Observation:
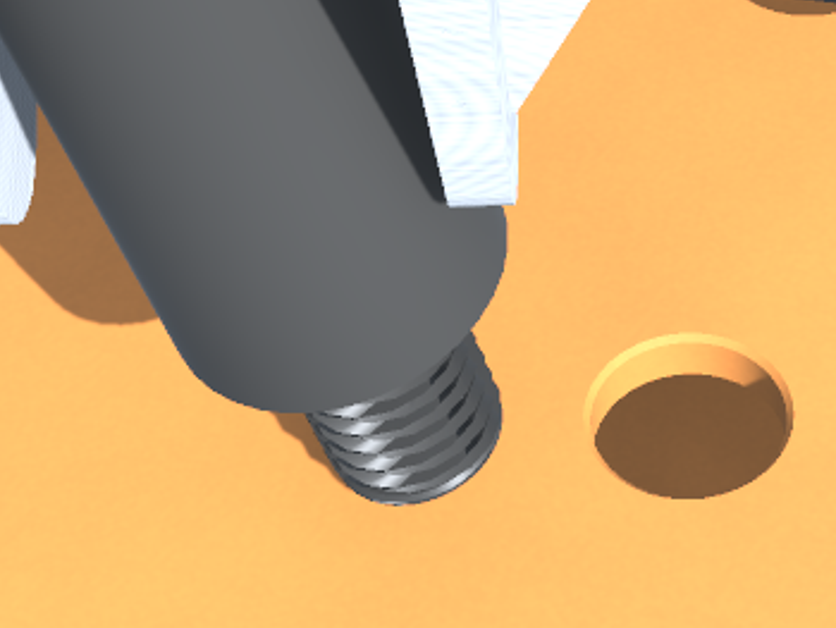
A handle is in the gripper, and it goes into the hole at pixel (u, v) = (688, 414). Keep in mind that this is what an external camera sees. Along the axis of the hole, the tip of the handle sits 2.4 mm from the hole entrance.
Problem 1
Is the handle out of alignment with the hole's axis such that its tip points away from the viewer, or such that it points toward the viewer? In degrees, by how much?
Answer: 1° away
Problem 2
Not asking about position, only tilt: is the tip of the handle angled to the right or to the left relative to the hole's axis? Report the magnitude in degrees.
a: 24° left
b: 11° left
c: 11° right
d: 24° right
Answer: c
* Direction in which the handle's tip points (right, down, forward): [0.23, 0.67, 0.71]
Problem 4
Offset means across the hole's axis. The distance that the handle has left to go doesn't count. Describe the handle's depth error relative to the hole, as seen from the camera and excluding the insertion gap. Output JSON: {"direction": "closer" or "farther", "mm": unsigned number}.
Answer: {"direction": "closer", "mm": 1.1}
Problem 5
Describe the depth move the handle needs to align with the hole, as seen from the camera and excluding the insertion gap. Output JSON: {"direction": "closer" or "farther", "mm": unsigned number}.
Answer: {"direction": "farther", "mm": 1.1}
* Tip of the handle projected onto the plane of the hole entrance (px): (421, 451)
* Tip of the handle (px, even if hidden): (418, 434)
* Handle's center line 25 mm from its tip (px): (331, 256)
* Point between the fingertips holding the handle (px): (245, 154)
